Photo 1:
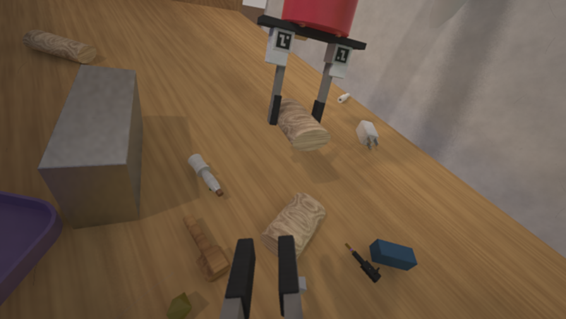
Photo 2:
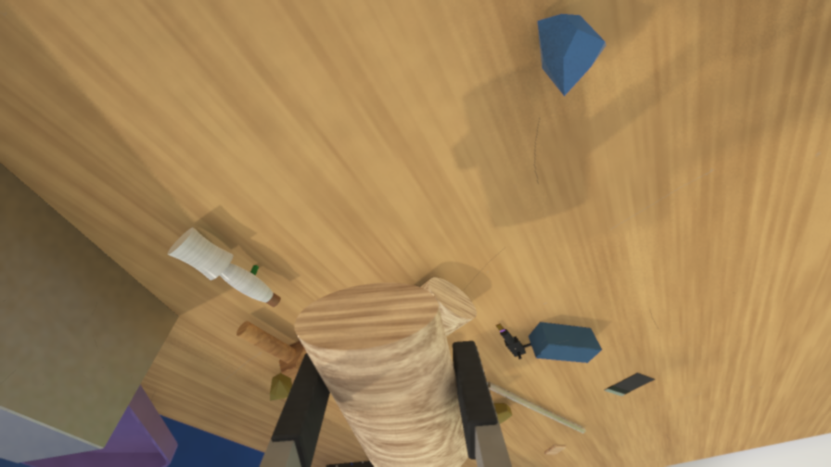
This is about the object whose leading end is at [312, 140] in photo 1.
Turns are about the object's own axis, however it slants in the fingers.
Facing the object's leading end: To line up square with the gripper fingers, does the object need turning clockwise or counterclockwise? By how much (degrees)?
7.9° clockwise

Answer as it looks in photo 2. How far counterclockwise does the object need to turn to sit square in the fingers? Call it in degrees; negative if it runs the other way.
7.9
